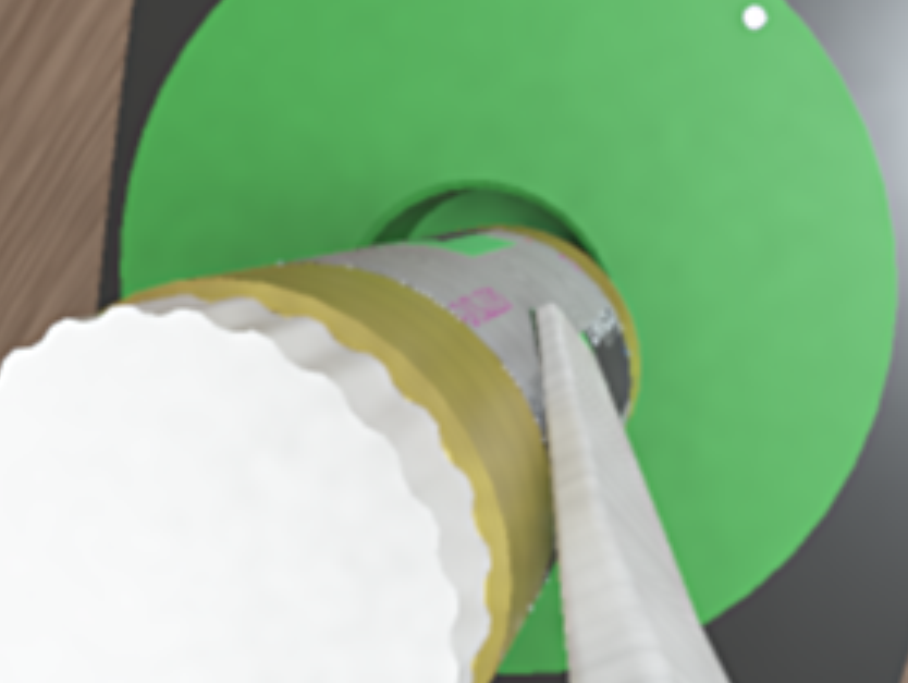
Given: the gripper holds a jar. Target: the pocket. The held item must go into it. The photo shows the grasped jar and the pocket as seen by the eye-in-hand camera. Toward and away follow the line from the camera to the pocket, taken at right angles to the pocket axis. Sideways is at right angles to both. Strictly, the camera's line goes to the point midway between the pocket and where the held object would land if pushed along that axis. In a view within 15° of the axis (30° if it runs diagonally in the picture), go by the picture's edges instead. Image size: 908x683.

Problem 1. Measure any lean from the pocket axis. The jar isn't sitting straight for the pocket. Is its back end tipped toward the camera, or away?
Toward
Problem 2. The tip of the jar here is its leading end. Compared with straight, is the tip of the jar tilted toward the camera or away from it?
The tip is tilted 1.8° away from the camera.
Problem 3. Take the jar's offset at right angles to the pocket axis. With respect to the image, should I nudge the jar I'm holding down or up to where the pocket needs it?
up
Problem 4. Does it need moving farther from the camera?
Yes.
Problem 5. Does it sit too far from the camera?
No.
